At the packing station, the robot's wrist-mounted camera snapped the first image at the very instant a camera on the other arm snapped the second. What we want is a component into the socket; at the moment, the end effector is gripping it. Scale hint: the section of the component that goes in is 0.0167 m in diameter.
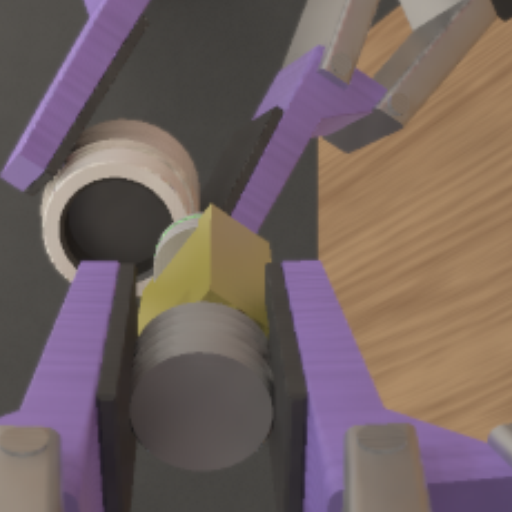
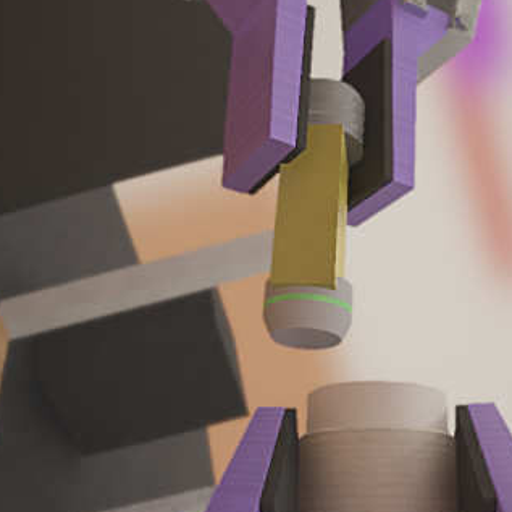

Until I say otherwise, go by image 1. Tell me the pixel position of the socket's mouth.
(116, 232)

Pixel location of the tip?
(205, 251)

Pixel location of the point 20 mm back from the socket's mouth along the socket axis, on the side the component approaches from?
(107, 277)

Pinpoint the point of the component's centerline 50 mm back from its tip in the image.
(201, 400)

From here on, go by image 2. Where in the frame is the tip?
(306, 339)

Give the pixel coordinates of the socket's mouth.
(377, 396)

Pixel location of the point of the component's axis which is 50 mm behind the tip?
(320, 113)

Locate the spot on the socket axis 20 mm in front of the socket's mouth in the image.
(377, 298)

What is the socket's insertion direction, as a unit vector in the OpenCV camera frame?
[0.01, 0.88, -0.47]

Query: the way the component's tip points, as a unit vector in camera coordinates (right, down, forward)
[-0.01, 0.88, -0.48]

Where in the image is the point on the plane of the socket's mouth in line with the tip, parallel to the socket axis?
(304, 384)

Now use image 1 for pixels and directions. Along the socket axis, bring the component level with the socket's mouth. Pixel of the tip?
(205, 232)

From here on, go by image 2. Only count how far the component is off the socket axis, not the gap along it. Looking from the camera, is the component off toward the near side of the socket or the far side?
Near side

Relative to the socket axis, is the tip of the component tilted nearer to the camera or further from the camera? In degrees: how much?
Nearer, 1°

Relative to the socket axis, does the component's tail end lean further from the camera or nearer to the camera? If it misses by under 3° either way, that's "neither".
neither

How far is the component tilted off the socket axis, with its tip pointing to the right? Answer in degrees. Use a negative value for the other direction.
-1

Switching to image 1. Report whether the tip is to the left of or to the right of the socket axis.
Right
